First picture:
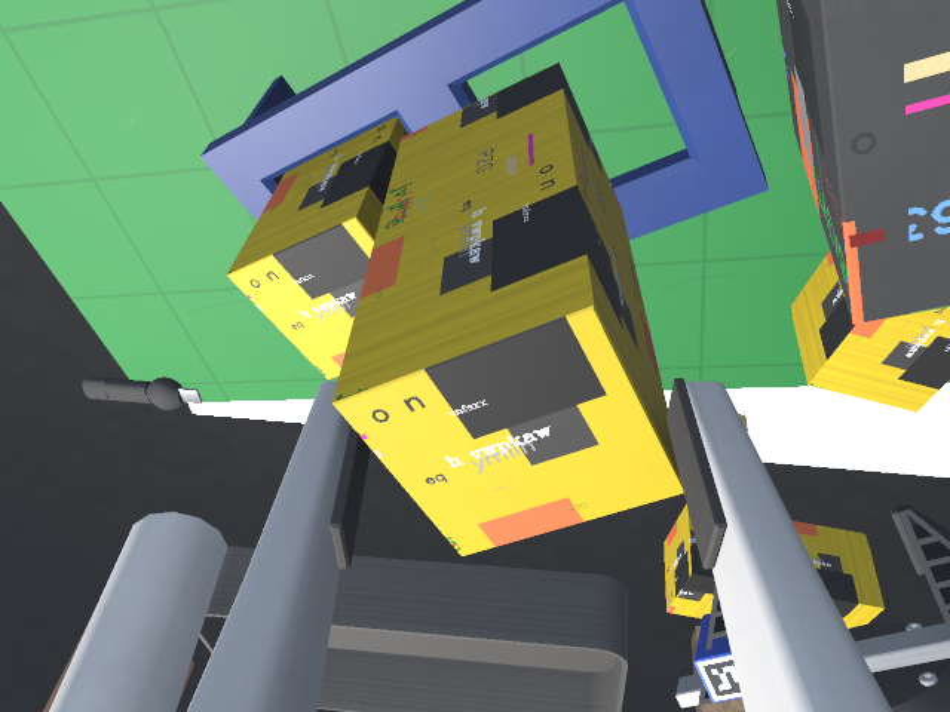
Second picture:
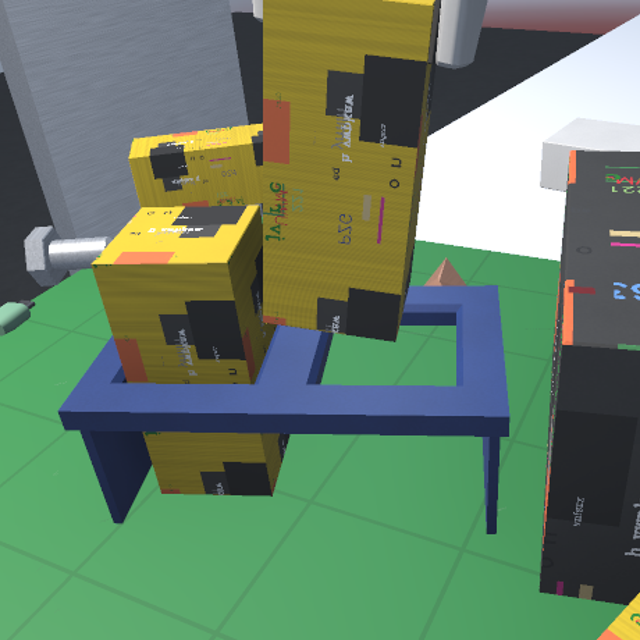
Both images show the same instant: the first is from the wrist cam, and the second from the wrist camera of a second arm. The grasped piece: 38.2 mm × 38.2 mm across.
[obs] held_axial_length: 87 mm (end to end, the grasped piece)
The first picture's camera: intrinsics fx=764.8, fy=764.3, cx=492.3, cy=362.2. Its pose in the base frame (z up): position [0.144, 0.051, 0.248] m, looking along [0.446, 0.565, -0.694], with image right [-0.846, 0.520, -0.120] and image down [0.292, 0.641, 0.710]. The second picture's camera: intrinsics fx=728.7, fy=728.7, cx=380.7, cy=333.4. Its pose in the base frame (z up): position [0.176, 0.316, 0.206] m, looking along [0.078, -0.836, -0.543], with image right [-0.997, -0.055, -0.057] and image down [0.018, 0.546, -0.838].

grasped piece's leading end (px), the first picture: (515, 174)
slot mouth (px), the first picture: (576, 125)
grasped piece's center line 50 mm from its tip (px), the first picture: (516, 299)
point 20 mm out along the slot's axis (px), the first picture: (572, 171)
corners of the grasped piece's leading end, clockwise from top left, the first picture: (401, 137), (559, 61), (621, 209), (478, 267)
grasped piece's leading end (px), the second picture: (341, 301)
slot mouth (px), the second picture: (389, 341)
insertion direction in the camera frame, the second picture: [0.06, 0.84, 0.54]
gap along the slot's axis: 13.7 mm
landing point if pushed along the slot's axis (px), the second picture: (345, 338)
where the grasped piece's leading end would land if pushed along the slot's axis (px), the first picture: (520, 144)

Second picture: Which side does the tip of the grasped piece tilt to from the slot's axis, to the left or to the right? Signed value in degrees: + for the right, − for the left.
-8

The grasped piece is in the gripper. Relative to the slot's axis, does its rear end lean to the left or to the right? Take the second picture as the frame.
right

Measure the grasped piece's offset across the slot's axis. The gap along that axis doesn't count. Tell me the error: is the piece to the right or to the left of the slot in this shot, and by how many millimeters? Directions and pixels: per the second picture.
To the left, 13.8 millimeters

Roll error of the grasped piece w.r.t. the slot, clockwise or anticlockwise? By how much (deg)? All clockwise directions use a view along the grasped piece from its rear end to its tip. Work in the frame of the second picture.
clockwise, 3°

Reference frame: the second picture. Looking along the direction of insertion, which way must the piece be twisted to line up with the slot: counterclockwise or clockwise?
counterclockwise

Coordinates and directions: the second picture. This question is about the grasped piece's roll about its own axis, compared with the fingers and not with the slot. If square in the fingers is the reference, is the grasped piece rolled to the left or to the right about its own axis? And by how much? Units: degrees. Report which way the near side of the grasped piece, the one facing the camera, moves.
right, 26°

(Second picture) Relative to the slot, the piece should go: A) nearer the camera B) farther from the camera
A

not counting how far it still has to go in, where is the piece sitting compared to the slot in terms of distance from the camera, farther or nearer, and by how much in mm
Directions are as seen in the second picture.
farther, 3.7 mm
